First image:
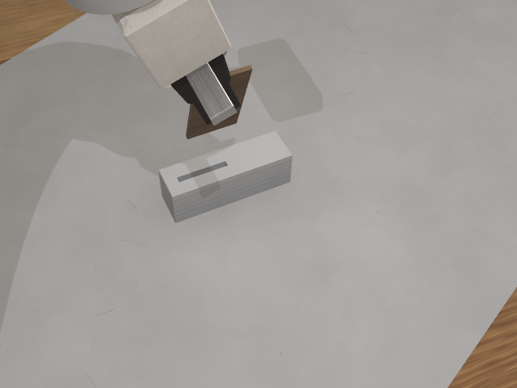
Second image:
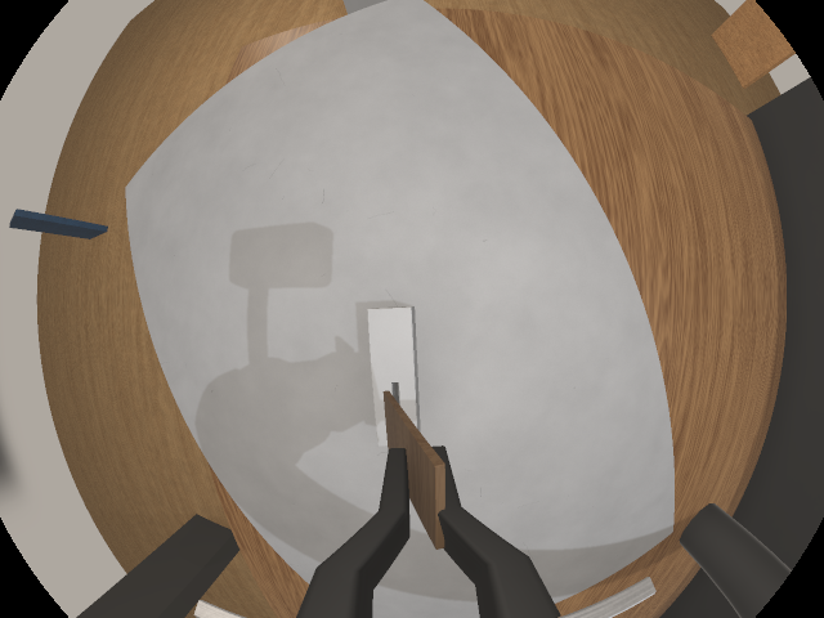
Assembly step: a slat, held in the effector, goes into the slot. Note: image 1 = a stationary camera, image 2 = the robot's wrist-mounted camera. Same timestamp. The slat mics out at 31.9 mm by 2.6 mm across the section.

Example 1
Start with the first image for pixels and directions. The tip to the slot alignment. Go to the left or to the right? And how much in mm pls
left, 7.1 mm
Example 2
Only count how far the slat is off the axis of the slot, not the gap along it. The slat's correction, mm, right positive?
-7.1 mm
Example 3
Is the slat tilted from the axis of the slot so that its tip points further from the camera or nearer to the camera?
further
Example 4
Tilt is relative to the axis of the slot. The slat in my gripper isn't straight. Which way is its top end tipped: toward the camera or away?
Toward the camera.
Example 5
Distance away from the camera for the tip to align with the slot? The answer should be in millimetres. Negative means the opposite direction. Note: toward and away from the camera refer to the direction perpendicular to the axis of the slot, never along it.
-1.5
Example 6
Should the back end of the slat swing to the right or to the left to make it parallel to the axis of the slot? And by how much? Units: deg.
left, 7°
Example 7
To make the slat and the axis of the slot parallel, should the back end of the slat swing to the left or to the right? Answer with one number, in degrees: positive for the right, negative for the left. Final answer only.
-7
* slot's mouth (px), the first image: (202, 171)
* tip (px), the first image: (211, 129)
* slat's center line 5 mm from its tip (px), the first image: (212, 125)
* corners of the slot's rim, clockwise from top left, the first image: (176, 177), (225, 161), (227, 165), (179, 182)
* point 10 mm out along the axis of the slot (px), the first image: (201, 160)
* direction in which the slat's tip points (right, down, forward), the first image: [-0.16, 0.35, 0.92]
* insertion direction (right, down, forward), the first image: [-0.01, 0.64, 0.77]
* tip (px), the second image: (388, 423)
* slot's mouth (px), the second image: (397, 409)
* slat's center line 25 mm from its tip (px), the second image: (402, 448)
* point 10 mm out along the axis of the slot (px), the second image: (394, 416)
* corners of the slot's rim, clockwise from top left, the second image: (391, 382), (398, 382), (402, 435), (395, 435)
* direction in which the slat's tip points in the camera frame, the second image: [-0.28, -0.02, 0.96]
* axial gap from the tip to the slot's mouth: 35.4 mm
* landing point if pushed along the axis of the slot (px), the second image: (398, 398)
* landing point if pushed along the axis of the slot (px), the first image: (213, 168)
